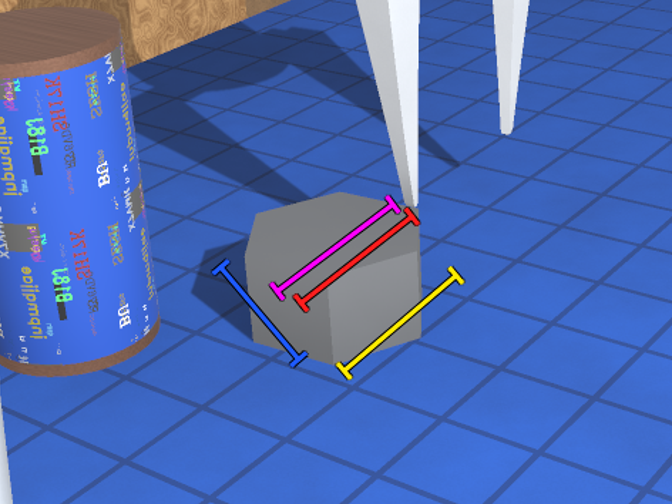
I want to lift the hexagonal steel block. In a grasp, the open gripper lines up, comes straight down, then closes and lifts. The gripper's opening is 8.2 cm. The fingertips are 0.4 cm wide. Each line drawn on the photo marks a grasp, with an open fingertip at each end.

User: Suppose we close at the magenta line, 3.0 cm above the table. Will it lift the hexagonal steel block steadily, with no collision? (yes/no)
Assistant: yes
